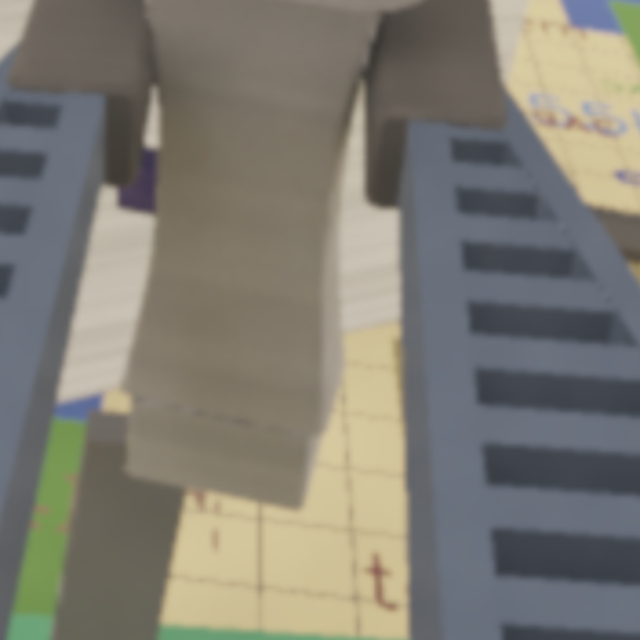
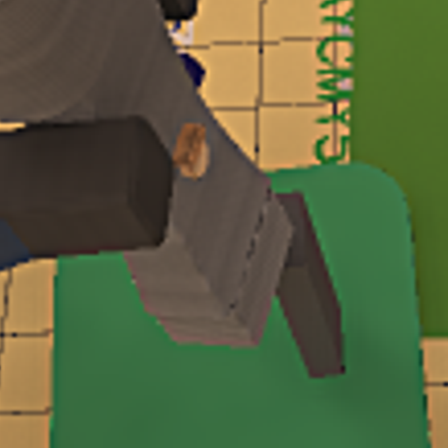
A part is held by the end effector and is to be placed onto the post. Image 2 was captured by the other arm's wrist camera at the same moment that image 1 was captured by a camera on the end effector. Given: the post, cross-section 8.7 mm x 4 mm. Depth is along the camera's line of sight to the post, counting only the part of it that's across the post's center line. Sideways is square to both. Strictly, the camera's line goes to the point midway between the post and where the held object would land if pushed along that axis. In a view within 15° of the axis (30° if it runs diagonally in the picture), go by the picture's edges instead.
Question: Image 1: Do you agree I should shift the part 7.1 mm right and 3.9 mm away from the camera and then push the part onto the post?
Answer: No. That move goes the wrong way. Tilt the part's top 5° right and 8° away from the camera, pivoting on its lower end. Twist it 16° counterclockwise, as seen from its top. Move the part 7.1 mm left and 3.9 mm away from the camera. Then push it straight on.

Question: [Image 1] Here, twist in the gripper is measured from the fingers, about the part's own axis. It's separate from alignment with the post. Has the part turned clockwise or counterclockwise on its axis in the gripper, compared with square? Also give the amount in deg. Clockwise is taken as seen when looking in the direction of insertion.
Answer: clockwise, 11°

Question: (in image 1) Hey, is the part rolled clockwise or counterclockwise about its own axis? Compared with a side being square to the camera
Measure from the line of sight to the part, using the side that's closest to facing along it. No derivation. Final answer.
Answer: clockwise
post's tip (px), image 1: (141, 429)
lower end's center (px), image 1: (227, 451)
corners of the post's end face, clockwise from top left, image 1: (88, 408), (194, 417), (195, 450), (87, 441)
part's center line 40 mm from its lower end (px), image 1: (266, 20)
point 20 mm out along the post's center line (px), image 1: (180, 218)
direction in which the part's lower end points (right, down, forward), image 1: [-0.10, 0.88, 0.47]
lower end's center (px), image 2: (234, 283)
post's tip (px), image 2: (284, 230)
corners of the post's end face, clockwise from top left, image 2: (263, 195), (301, 190), (305, 265), (266, 270)
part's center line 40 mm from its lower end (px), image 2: (85, 49)
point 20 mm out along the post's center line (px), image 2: (250, 138)
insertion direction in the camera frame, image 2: [0.00, 0.52, 0.85]
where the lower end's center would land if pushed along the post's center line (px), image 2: (238, 293)
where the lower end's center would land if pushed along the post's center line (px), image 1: (222, 476)
